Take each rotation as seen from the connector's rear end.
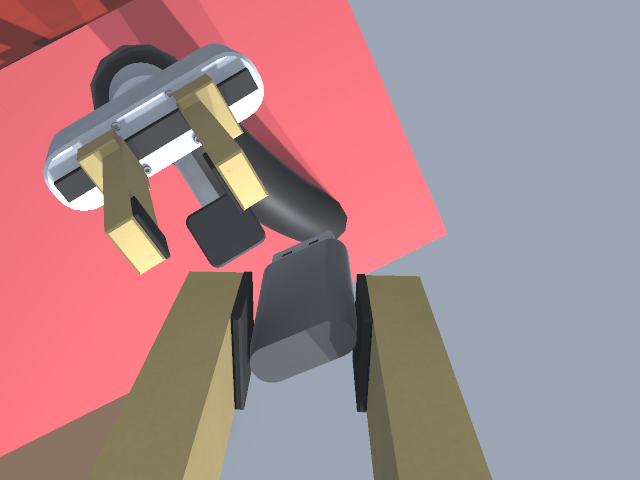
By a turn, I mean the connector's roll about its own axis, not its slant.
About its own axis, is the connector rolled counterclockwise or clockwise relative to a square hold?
Counterclockwise
